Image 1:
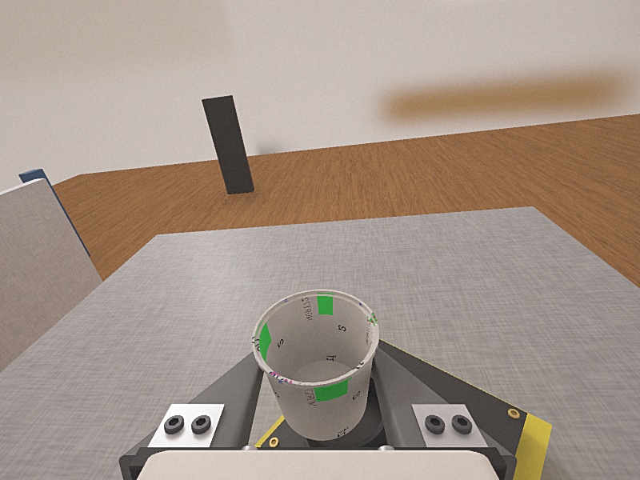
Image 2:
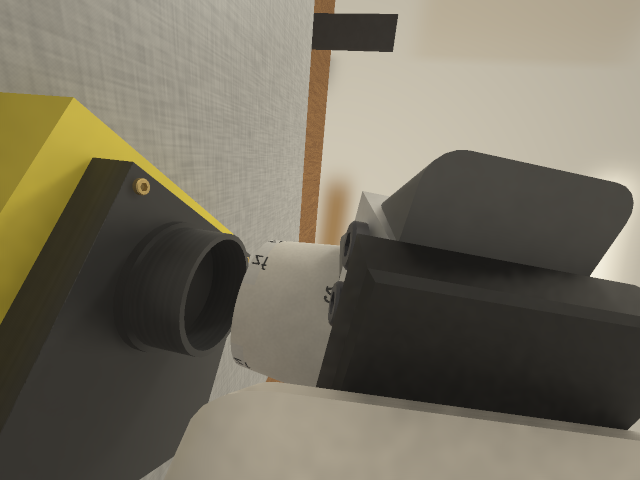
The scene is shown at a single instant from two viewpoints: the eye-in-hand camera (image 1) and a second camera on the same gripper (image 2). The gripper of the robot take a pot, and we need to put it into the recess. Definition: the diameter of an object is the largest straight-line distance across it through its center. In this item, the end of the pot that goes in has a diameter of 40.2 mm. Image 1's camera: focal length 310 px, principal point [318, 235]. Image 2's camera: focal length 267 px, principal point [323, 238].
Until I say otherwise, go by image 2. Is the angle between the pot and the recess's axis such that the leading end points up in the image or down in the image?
up

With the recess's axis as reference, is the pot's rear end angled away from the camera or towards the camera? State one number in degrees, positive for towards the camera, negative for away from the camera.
-1

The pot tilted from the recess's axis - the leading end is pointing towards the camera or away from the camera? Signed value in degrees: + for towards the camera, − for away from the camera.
1

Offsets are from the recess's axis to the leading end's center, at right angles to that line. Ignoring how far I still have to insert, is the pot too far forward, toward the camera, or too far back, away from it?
It's too far forward.

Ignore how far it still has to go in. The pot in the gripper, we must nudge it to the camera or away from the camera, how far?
Away from the camera, 13.3 mm.

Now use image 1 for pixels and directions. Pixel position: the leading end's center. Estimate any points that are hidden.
[323, 395]

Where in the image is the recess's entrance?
[343, 401]

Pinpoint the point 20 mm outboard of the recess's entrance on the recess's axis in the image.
[340, 376]

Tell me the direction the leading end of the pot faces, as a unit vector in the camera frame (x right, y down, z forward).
[0.09, 0.88, 0.47]

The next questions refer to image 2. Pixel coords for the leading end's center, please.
[261, 299]

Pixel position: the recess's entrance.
[221, 293]

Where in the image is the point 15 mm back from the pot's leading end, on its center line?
[305, 309]

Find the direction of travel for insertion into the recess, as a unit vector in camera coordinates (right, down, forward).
[-0.98, -0.14, 0.15]

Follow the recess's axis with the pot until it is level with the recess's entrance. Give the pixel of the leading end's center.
[203, 288]

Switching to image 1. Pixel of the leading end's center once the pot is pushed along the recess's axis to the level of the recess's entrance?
[328, 422]
